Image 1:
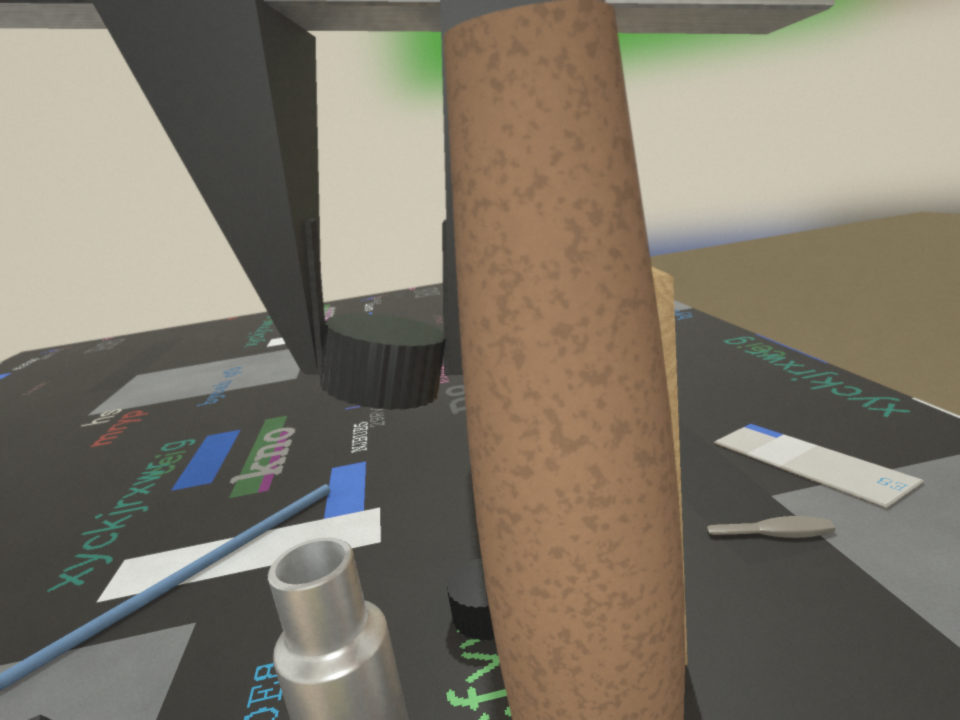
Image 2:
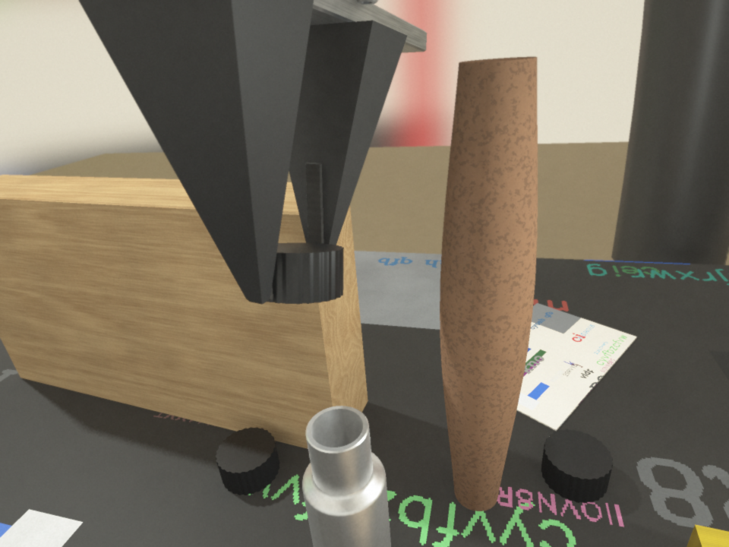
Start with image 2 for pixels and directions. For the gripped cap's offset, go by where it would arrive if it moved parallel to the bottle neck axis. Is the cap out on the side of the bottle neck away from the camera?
Yes
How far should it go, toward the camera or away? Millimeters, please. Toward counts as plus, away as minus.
+20.8 mm
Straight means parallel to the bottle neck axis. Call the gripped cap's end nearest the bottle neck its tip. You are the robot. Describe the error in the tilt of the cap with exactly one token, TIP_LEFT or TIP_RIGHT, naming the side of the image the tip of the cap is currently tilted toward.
TIP_LEFT
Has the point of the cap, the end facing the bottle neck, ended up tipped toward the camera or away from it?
Toward the camera
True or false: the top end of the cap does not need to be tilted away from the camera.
True
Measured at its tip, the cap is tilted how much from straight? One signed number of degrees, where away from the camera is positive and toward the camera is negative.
-15.1°
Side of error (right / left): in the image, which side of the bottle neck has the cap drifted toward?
Left
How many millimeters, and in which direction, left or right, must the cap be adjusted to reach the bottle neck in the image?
4.4 mm, right
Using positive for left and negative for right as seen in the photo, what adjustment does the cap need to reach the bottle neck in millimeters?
-4.4 mm
